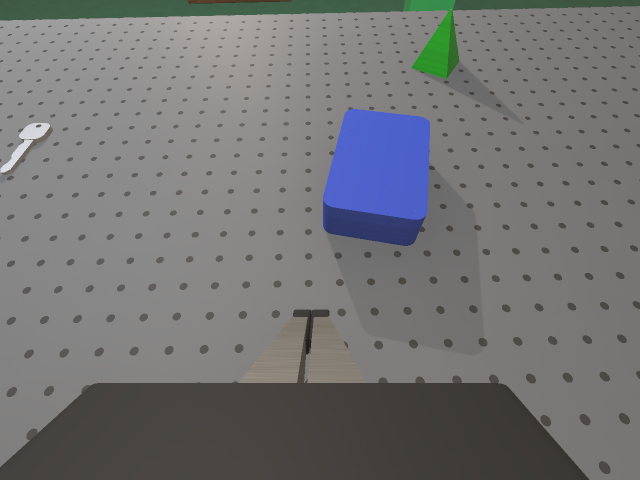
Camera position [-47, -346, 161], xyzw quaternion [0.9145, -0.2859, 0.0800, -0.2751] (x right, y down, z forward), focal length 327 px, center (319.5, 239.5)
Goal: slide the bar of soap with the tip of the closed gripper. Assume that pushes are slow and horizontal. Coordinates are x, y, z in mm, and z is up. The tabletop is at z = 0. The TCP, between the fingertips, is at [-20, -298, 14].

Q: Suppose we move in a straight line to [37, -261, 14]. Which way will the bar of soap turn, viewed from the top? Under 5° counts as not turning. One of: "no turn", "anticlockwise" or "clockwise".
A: no turn
